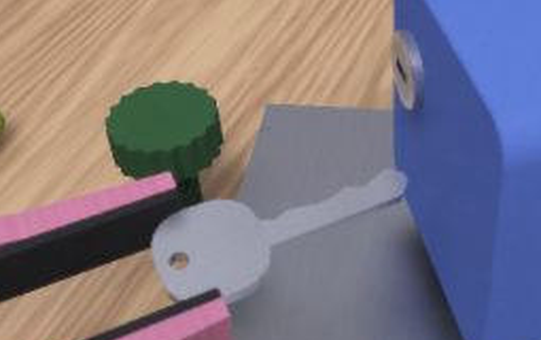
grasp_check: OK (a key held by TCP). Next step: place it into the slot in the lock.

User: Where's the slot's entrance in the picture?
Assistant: (401, 70)

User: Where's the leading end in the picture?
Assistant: (405, 179)

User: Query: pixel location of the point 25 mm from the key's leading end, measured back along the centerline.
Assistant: (302, 218)

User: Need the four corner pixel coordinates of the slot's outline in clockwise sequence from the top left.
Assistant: (396, 55), (406, 76), (406, 86), (396, 65)

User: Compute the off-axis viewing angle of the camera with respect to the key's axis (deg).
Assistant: 70

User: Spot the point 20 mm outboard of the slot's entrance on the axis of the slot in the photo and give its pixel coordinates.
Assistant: (319, 85)

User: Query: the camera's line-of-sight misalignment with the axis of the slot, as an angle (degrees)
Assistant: 77

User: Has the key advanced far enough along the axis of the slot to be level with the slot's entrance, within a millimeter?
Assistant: no

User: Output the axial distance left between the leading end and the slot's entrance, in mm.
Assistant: 6.2

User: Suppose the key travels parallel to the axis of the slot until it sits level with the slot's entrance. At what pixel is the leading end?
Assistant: (431, 174)

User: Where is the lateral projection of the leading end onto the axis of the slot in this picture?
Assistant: (376, 75)

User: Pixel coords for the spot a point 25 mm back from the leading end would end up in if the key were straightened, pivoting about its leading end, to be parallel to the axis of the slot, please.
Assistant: (295, 203)

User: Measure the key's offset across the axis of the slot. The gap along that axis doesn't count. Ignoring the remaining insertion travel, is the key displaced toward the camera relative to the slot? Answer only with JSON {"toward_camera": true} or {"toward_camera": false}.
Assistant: {"toward_camera": true}

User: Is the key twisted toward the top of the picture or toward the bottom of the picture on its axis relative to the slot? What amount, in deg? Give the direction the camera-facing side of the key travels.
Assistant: Hard to tell from this view: probably between 7 degrees up and 21 degrees down. A closer look or another angle would help.

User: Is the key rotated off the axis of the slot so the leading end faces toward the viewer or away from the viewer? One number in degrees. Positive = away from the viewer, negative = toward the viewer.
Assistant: 9

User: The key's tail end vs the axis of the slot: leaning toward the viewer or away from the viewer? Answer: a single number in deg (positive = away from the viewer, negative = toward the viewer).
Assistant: -9

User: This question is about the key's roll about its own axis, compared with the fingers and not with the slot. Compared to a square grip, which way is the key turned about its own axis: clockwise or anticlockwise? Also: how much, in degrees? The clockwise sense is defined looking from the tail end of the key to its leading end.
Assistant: Unclear from this view: somewhere between 7 degrees clockwise and 21 degrees anticlockwise. I'd look again from closer, or from another side.

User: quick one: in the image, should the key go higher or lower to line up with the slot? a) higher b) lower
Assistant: a
